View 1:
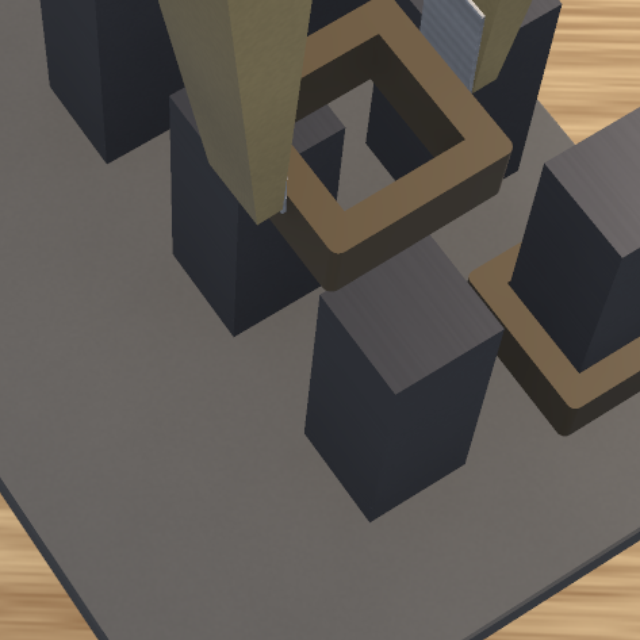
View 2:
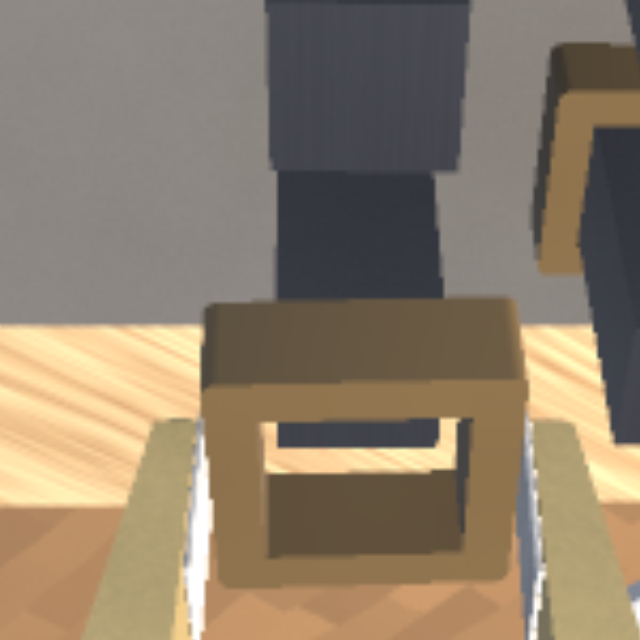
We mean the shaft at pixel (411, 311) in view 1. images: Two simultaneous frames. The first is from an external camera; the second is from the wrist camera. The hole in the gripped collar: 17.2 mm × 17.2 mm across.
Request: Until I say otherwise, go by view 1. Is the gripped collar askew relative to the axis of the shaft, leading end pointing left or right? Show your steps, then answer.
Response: Leading end at (354, 164)
10 mm back along its center line: (362, 119)
If it were straight, that would be at (359, 118)
The difference has a component of 2.3 px right
At about 8.65 px/mm, that's 2.3 / 8.65 = 0.3 mm
Its rear end leans asin(0.3 / 10) = 2° that way, so its leading end points left
=> Left

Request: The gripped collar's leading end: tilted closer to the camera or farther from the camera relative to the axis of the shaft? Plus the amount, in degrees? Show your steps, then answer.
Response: Leading end at (354, 164)
10 mm back along its center line: (362, 119)
If it were straight, that would be at (359, 118)
The difference has a component of 0.6 px closer to the camera
At about 7.41 px/mm, that's 0.6 / 7.41 = 0.1 mm
Its rear end leans asin(0.1 / 10) = 1° that way, so its leading end points farther from the camera
=> Farther, 1°

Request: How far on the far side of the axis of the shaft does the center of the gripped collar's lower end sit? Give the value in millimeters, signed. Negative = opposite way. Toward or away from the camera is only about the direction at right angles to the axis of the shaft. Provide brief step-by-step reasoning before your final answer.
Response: View 1: leading end at (354, 164), shaft at (411, 311)
View 2: leading end at (360, 406), shaft at (359, 389)
Let g be the gap along the axis, d the offset away from view 1's camera, and s the offset to the right in view 1
s ≈ -9.9 mm
In view 1 it looks 16.0 mm out along the axis: 0.47 g + 0.88 d + 0.03 s = 16.0
In view 2 it looks 1.5 mm out along the axis: 0.7 g - 0.5 d + 0.51 s = 1.5
Solving: g = 16.3 mm, d = 9.8 mm
=> 9.8
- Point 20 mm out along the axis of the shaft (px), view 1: (427, 232)
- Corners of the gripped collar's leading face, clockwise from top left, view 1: (205, 137), (378, 37), (503, 191), (328, 296)
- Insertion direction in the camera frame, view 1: [0.01, 0.37, 0.93]
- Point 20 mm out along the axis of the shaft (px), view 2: (364, 541)
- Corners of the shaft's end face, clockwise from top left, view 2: (274, 328), (446, 327), (437, 446), (278, 447)
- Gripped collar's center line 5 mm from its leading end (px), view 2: (362, 449)
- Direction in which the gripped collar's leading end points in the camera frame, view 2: [-0.05, -0.76, 0.64]
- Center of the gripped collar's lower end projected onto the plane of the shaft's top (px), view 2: (356, 283)
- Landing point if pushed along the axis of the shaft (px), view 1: (345, 232)
